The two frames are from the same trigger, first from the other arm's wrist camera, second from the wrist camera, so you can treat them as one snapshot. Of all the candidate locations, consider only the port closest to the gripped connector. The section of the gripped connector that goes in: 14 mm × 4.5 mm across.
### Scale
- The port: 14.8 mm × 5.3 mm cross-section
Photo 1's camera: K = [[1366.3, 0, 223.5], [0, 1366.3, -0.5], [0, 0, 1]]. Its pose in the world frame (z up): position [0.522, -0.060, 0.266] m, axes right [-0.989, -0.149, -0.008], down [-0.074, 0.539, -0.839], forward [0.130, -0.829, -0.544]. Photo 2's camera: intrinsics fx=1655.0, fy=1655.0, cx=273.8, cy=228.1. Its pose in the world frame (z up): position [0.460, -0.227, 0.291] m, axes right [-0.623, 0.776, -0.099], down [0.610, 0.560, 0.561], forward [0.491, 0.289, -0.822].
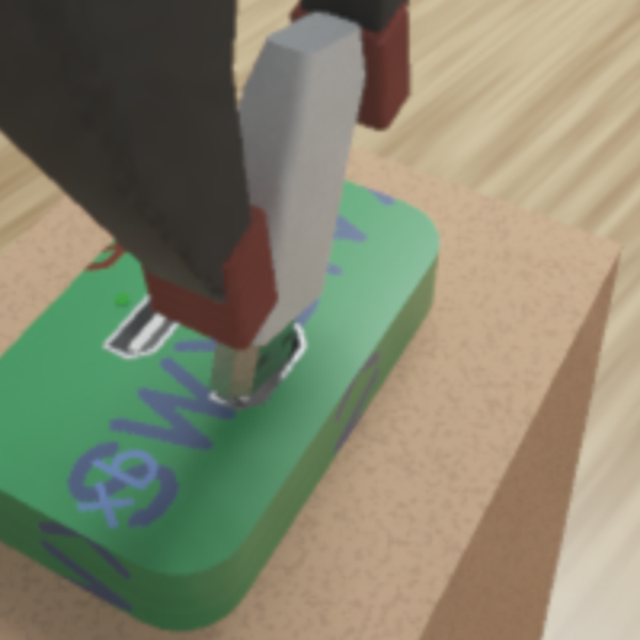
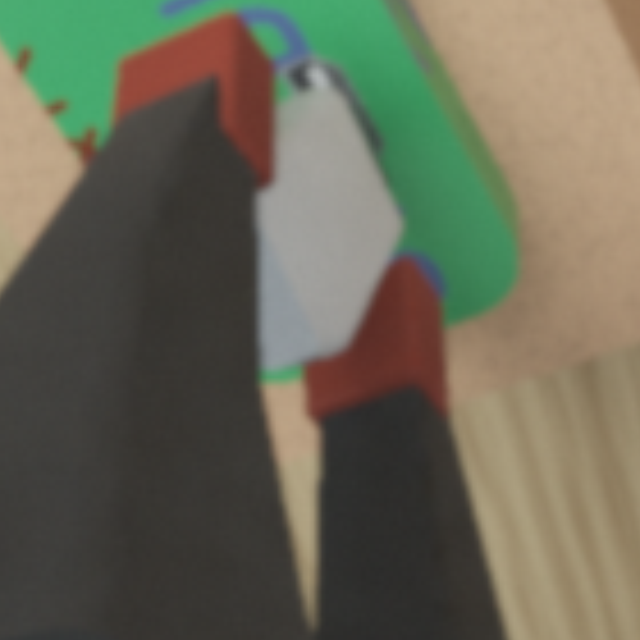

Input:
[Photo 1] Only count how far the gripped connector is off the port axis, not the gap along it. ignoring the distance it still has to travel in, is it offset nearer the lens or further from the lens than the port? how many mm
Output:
nearer the lens, 3.0 mm
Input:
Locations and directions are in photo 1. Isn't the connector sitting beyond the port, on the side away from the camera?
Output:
No
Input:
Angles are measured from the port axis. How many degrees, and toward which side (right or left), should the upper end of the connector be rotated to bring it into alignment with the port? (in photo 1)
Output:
8° to the left
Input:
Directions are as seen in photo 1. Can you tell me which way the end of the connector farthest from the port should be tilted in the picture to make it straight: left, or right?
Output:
Left
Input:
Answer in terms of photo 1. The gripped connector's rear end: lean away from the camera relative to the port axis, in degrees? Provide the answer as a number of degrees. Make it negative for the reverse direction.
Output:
+14
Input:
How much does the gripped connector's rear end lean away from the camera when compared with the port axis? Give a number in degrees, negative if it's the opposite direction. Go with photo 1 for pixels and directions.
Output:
+14
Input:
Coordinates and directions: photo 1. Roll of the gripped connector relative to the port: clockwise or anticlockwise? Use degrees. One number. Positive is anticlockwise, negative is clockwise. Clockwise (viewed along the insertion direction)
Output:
0
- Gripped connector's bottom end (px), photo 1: (253,372)
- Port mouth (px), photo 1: (264,364)
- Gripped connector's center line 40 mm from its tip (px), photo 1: (307,68)
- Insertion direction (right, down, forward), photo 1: [0.01, 0.84, 0.54]
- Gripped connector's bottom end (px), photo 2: (353,147)
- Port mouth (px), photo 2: (338,115)
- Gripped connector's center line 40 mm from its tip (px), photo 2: (269,275)
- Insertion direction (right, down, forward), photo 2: [0.10, -0.56, 0.82]
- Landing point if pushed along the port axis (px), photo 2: (354,137)
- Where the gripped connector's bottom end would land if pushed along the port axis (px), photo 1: (253,383)
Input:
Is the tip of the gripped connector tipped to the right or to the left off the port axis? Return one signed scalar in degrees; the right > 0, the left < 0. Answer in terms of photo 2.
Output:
+9
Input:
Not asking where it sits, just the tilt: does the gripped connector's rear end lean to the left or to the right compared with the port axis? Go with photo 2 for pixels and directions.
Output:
Left
